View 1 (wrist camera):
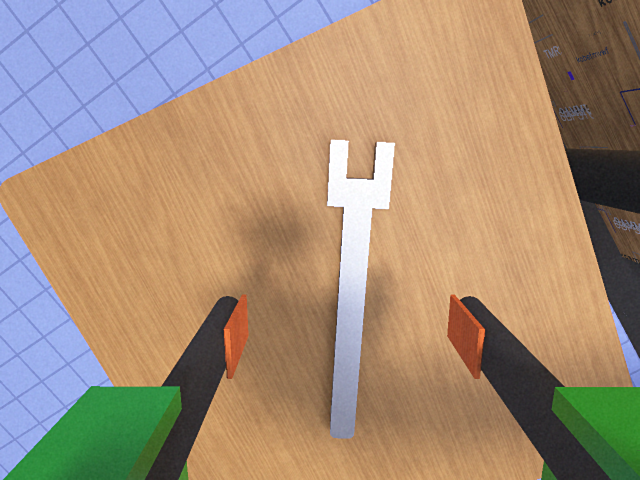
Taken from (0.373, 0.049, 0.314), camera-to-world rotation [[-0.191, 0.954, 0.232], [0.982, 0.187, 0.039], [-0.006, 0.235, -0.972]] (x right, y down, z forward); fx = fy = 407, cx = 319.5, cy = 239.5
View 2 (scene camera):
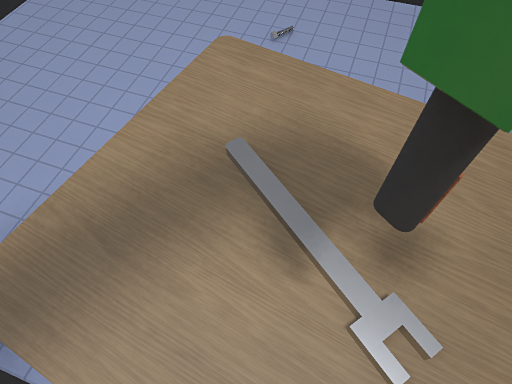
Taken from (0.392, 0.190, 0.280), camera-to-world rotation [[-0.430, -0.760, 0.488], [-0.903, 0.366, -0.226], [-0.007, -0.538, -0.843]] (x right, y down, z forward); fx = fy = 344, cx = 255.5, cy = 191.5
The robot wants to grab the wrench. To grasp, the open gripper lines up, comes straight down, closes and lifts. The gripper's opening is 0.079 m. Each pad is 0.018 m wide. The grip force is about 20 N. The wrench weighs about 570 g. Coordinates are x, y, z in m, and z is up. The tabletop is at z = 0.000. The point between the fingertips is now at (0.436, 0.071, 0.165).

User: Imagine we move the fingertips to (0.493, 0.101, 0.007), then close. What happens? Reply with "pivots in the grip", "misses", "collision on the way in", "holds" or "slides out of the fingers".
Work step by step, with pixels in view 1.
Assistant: Open fingertips: (308, 305) and (406, 305)
Their height above the table: 0.007 m
Way in: clear.
The fingers overlap it by 0.006 m from their tips.
Width at the pads: 0.020 m
Once gripped, the pads press on it head-on.
Weight: about 570 g
Center of mass: (351, 287), 0.015 m horizontally from the middle of where it's gripped
The pads can hold that.
Answer: holds
